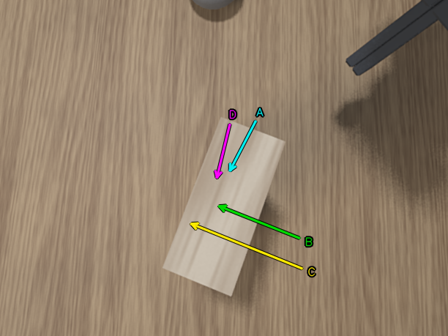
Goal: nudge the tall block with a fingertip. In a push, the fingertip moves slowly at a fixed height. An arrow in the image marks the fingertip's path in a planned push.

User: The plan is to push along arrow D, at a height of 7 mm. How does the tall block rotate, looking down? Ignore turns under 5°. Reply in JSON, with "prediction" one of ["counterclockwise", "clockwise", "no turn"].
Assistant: {"prediction": "no turn"}
